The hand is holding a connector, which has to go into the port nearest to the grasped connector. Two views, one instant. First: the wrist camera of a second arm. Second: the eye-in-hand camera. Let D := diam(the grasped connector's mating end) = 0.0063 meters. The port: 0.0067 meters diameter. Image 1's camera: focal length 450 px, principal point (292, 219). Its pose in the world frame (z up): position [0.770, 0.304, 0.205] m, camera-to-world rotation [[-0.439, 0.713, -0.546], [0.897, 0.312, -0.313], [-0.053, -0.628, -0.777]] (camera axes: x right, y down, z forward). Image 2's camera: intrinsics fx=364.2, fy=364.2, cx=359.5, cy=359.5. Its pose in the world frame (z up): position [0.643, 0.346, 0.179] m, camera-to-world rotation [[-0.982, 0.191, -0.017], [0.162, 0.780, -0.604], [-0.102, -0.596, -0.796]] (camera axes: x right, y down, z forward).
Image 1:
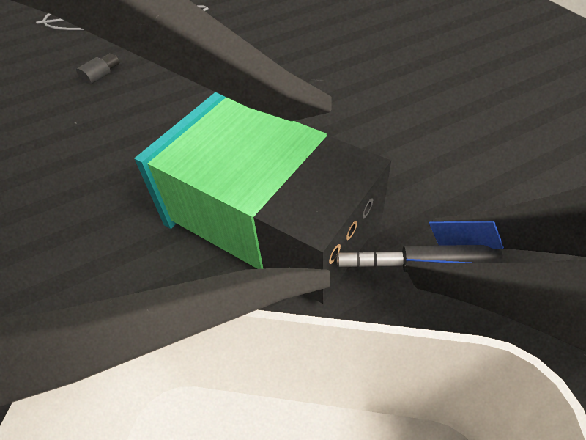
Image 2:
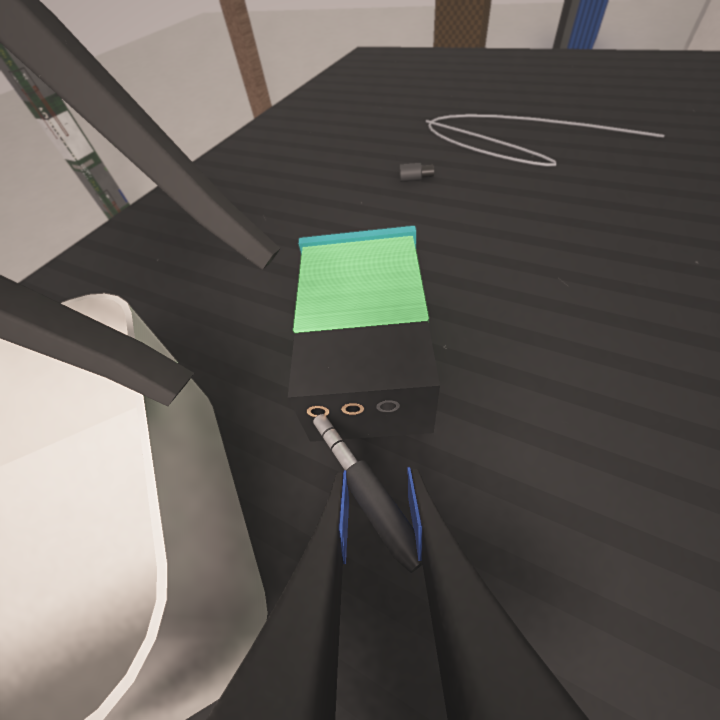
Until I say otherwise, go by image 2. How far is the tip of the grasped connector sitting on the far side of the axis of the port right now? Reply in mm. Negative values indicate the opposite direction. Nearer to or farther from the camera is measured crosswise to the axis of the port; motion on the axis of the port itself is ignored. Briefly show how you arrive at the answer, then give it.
Image 2: tip at (318, 417), port at (318, 411)
Image 1: tip at (336, 259), port at (334, 254)
Let g be the gap along the axis, d the offset away from image 2's camera, and s the offset to the right in image 2
s ≈ 0.3 mm
In image 2 it looks 2.7 mm out along the axis: 0.88 g + 0.48 d = 2.7
In image 1 it looks 2.0 mm across the axis (down is positive): 0.69 d - 0.73 s = 2.0
Solving: g = 1.3 mm, d = 3.2 mm
Answer: 3.2
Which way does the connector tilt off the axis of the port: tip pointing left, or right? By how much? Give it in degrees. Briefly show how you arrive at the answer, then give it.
Tip at (318, 417)
50 mm back along its center line: (382, 512)
If it were straight, that would be at (312, 538)
The difference has a component of 68.7 px right
At about 2.68 px/mm, that's 68.7 / 2.68 = 25.6 mm
Its back end leans asin(25.6 / 50) = 31° that way, so its tip points left
Answer: 31 deg left
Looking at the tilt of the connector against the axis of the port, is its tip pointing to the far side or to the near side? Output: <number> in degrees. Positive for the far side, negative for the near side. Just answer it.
9
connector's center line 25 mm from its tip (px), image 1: (392, 259)
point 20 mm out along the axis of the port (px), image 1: (374, 274)
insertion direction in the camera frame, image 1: [-0.83, -0.41, 0.38]
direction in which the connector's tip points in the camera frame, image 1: [-1.00, 0.02, 0.08]
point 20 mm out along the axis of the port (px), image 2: (315, 454)
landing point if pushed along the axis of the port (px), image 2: (318, 415)
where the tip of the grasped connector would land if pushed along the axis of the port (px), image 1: (334, 258)
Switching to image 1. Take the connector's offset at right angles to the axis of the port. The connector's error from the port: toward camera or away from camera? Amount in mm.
Away from camera, 2.6 mm.
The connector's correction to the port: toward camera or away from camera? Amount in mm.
Toward camera, 2.6 mm.
